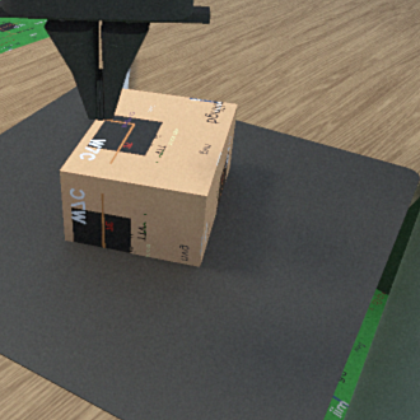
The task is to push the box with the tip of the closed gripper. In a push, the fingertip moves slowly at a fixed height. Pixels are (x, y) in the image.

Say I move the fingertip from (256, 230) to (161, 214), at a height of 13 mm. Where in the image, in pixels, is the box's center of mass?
(155, 168)

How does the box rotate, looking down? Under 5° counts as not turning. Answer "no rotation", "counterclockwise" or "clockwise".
clockwise
